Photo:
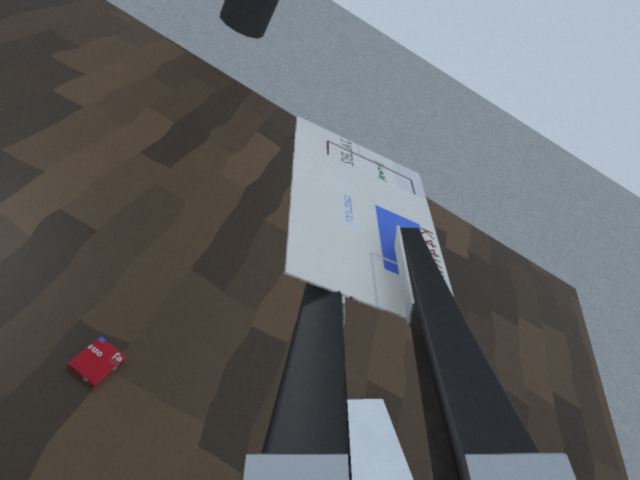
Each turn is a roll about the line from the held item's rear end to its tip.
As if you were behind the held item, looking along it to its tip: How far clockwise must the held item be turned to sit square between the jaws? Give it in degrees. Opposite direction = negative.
-27.5
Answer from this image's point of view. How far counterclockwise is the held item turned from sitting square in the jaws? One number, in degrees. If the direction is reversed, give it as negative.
-27.5
